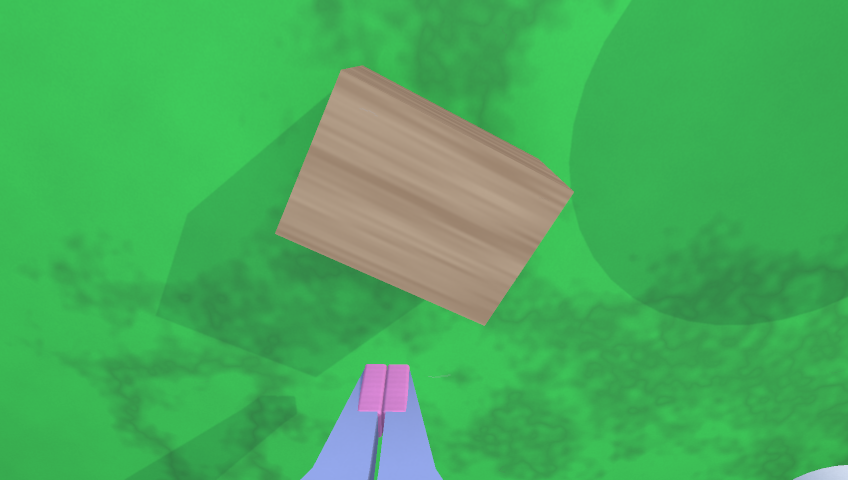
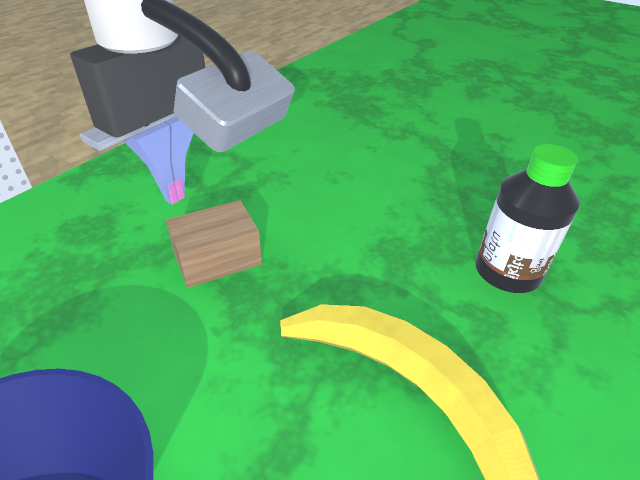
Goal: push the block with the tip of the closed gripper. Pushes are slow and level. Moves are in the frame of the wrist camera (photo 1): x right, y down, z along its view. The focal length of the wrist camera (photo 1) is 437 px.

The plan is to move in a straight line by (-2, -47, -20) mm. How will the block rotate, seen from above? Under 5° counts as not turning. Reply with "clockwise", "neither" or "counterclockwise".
clockwise

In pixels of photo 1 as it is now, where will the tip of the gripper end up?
(374, 228)

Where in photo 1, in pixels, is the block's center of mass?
(421, 192)

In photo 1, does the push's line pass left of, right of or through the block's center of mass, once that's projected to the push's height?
Left of it

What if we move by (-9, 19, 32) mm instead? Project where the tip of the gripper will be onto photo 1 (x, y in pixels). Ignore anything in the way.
(371, 399)

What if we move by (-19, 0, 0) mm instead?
(327, 376)

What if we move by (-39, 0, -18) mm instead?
(242, 396)
